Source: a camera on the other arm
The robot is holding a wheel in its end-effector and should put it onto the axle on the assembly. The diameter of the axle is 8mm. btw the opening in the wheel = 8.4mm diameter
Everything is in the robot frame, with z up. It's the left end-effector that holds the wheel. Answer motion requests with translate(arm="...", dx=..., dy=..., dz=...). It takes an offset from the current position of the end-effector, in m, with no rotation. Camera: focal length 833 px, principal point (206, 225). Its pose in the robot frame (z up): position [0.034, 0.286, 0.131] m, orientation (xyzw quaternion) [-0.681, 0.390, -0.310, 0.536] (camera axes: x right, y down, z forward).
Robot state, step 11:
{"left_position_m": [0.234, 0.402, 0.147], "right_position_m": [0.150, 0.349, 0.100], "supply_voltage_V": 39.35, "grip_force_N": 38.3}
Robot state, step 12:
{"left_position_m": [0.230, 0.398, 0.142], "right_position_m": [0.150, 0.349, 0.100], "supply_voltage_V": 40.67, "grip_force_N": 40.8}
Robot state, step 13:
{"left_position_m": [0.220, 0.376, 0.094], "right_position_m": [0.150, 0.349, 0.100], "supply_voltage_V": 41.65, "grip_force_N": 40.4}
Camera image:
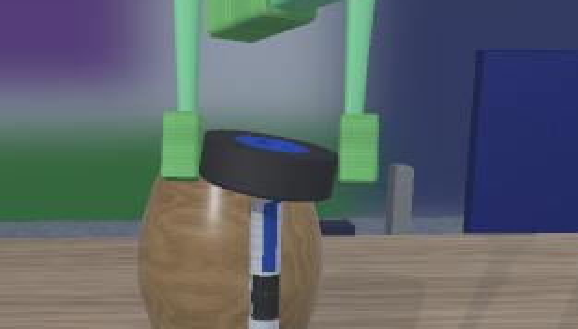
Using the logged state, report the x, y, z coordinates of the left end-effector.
[0.220, 0.376, 0.094]
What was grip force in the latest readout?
40.4 N
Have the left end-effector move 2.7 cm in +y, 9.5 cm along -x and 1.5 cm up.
translate(arm="left", dx=-0.095, dy=0.027, dz=0.015)
